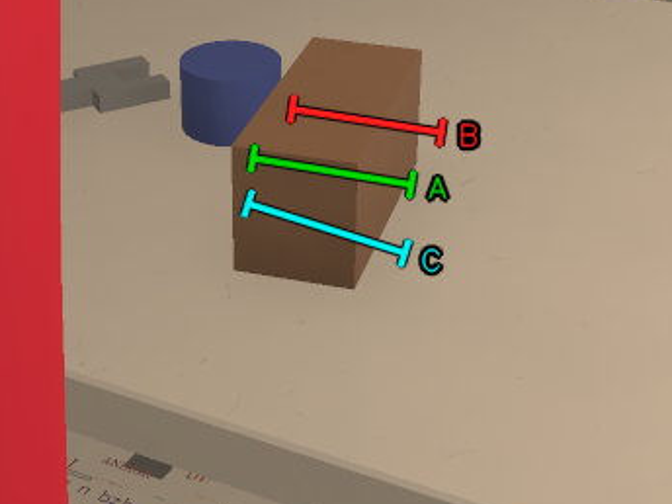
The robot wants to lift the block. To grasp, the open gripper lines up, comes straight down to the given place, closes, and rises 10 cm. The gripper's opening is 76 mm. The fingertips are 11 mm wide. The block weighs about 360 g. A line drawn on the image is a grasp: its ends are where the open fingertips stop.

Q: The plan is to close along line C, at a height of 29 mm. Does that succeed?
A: No
